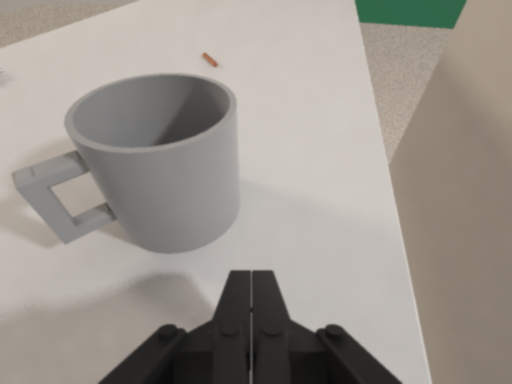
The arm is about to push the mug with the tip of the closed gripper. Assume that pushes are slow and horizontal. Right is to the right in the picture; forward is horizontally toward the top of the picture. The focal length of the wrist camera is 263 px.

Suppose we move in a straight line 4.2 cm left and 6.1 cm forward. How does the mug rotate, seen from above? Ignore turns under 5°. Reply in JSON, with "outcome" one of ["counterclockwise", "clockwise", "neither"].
{"outcome": "neither"}

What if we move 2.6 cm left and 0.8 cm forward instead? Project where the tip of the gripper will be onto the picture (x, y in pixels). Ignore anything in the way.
(194, 279)
